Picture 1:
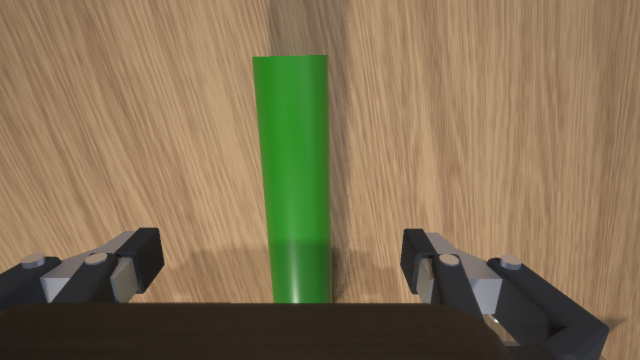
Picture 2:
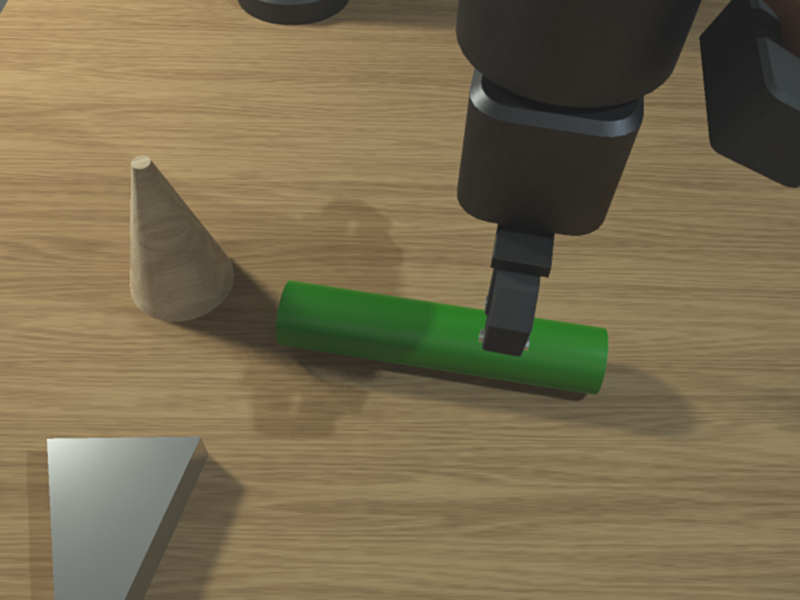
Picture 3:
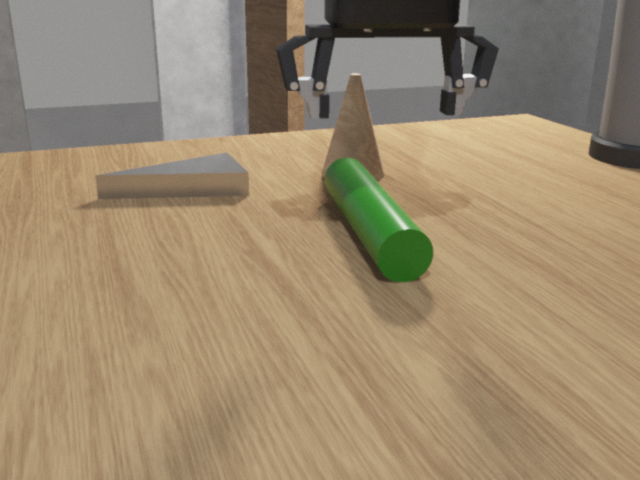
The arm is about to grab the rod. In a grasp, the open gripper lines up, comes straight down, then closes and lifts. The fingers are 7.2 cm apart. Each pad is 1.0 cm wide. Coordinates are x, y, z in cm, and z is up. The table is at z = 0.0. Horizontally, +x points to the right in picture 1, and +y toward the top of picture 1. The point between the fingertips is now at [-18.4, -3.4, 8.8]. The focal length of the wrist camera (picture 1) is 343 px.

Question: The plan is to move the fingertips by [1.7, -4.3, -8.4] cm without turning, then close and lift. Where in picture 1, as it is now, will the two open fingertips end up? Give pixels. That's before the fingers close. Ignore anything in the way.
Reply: [266, 234] and [392, 234]

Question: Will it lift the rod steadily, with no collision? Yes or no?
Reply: Yes

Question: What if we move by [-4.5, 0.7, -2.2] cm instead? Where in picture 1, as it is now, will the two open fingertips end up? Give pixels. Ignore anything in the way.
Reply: [57, 196] and [262, 197]
